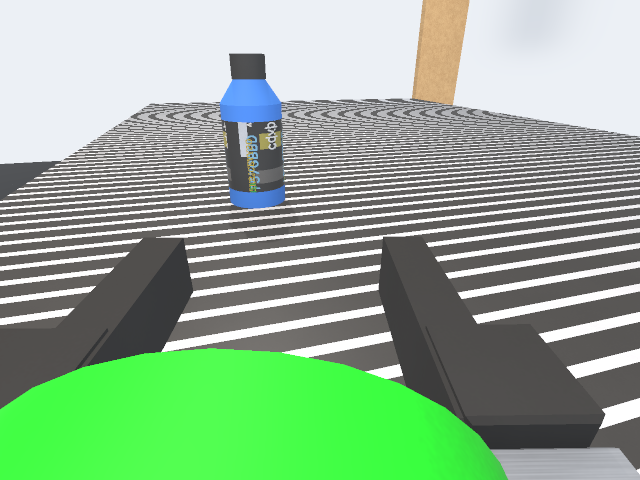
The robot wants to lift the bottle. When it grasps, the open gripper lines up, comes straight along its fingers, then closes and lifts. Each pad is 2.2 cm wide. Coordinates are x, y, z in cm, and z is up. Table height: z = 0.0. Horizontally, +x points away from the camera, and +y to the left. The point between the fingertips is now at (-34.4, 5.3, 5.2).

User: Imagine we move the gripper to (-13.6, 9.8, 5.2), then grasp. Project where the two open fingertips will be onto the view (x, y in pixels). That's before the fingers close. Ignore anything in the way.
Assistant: (216, 144) and (293, 144)

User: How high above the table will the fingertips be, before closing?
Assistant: 5.2 cm

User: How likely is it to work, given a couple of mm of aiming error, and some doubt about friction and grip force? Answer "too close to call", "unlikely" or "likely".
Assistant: likely

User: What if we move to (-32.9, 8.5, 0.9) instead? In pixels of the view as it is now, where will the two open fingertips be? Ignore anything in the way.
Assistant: (144, 329) and (296, 328)

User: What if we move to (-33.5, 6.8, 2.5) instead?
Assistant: (171, 309) and (336, 308)

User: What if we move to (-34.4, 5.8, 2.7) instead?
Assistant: (189, 320) and (363, 319)

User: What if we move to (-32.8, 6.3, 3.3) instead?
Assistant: (184, 283) and (346, 282)

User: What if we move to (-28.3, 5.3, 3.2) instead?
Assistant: (233, 237) and (359, 237)

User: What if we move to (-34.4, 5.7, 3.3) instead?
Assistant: (187, 307) and (365, 306)
